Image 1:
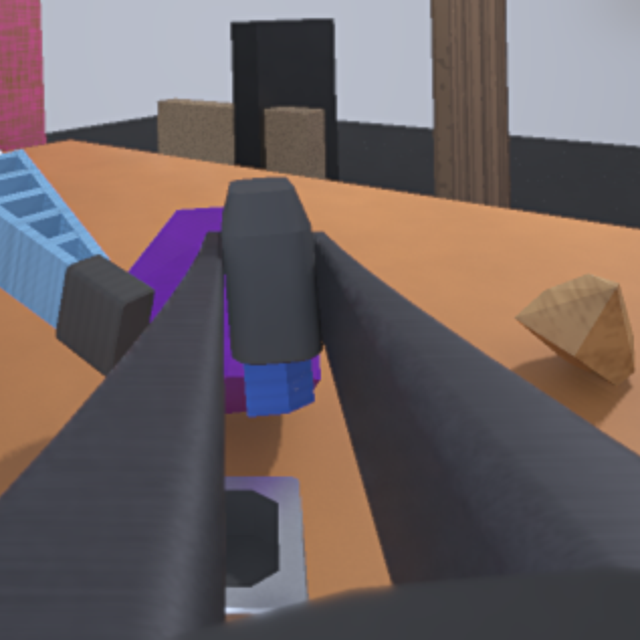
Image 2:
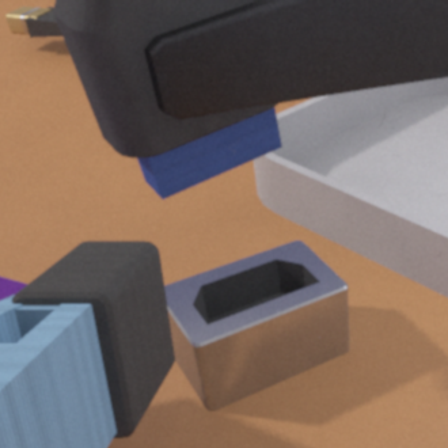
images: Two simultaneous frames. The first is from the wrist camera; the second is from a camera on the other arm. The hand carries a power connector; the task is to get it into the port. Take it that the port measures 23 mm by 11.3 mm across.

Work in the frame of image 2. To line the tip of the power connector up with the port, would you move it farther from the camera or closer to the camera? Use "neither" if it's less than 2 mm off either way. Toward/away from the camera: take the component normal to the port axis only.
Closer
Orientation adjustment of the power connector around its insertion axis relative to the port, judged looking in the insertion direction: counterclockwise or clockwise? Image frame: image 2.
clockwise
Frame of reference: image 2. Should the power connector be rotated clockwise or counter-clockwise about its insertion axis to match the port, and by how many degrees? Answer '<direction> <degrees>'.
clockwise 3.6
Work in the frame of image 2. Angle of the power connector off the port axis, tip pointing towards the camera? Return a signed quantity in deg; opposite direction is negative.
-5.3
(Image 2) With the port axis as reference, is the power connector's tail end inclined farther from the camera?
No
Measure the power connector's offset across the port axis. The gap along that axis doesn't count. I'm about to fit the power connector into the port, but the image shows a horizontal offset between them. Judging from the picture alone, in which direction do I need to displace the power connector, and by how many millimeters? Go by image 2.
Right, 4.0 mm.
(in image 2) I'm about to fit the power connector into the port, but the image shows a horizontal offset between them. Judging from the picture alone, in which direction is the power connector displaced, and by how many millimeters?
Left, 4.0 mm.
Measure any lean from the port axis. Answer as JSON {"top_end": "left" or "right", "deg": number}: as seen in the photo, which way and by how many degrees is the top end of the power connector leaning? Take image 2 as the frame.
{"top_end": "left", "deg": 4.9}
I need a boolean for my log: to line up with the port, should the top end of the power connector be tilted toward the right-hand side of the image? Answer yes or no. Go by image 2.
yes
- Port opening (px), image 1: (245, 534)
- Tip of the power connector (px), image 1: (277, 386)
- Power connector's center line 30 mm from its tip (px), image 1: (262, 206)
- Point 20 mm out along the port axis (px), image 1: (241, 416)
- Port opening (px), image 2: (252, 286)
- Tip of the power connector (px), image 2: (209, 159)
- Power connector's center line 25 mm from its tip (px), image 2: (168, 10)
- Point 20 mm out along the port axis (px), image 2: (239, 193)
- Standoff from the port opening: 24.1 mm
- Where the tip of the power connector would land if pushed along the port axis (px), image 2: (229, 274)
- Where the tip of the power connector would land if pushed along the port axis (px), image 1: (281, 526)
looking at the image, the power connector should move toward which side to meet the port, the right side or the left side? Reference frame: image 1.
the left side
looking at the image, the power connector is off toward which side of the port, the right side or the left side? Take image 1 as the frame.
the right side
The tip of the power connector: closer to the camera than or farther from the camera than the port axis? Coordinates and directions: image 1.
Farther
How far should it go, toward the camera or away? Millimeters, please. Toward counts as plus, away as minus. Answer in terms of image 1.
+1.8 mm
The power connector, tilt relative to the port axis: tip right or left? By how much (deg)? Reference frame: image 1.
Right, 3.1°
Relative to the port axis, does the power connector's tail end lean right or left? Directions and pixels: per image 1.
Left
